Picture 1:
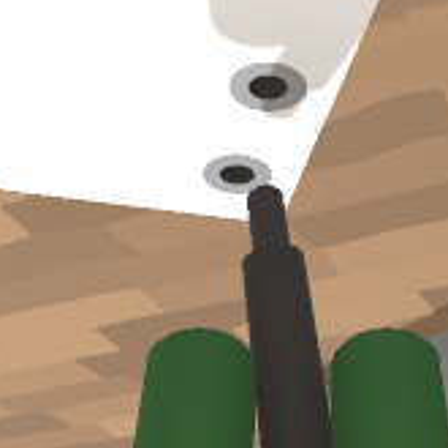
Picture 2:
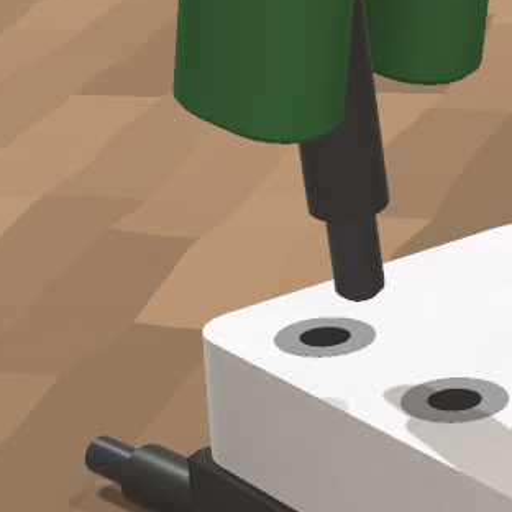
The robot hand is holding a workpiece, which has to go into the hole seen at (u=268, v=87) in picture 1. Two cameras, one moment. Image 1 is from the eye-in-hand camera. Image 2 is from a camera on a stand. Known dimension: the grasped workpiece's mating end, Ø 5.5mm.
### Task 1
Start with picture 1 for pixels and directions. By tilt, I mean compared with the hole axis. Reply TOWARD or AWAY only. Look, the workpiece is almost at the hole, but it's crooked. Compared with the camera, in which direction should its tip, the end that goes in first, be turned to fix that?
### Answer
TOWARD

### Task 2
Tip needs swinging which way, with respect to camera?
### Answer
Toward the camera.

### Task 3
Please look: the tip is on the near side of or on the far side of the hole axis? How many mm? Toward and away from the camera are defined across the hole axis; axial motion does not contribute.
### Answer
13.0 mm to the far side
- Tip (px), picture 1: (264, 191)
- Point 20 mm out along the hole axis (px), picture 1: (264, 212)
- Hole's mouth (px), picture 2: (454, 399)
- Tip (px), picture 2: (361, 292)
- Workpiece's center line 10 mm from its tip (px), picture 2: (349, 211)
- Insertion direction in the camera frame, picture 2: [0.04, 0.96, 0.29]
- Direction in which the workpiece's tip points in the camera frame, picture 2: [0.10, 0.91, 0.41]
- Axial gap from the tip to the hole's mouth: 9.3 mm
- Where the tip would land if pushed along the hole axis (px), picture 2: (365, 371)
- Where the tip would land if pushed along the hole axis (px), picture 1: (265, 138)
